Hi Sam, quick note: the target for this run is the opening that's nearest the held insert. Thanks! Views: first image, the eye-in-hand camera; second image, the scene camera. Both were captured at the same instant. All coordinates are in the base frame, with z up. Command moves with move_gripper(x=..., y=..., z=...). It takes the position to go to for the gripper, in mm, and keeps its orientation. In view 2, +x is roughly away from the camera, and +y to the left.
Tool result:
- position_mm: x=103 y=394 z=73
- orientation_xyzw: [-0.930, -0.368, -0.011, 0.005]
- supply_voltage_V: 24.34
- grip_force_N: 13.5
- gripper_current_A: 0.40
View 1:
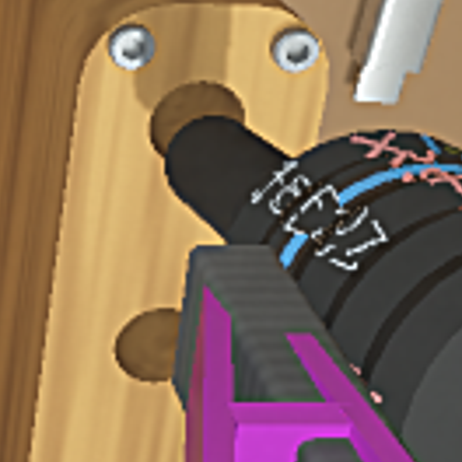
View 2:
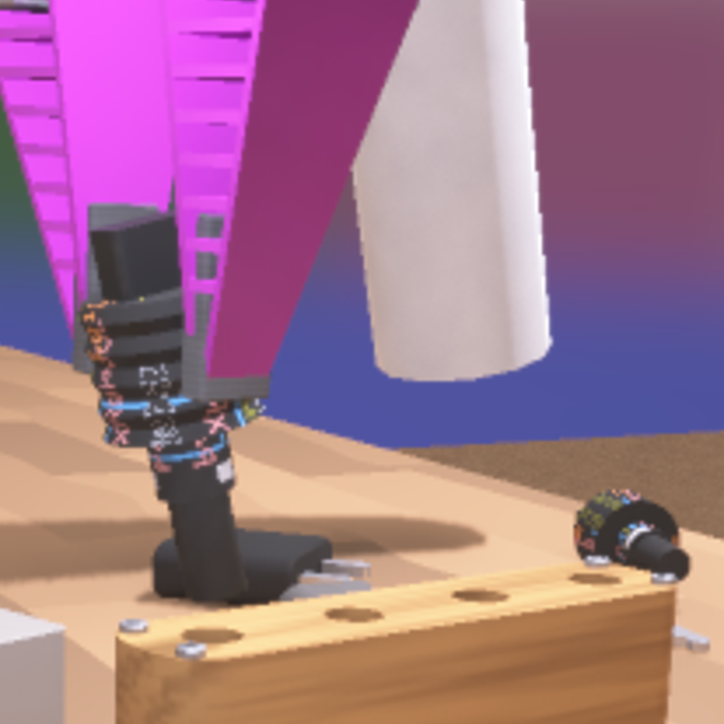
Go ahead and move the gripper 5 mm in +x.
move_gripper(x=108, y=394, z=73)
